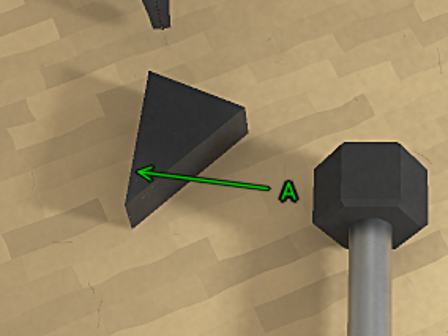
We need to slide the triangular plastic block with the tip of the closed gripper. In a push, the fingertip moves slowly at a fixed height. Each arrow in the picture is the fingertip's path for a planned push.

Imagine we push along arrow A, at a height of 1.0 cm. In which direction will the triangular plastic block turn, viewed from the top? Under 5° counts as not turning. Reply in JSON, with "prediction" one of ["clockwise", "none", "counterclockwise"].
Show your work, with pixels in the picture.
The push goes from [268, 188] to [138, 171].
In the picture, it goes mostly left.
The center of mass is at [176, 139]. Projected to the push's height, it's at [177, 143].
The push's line passes below the center of mass.
Pushing left, below the center of mass, turns it clockwise.
Answer: {"prediction": "clockwise"}
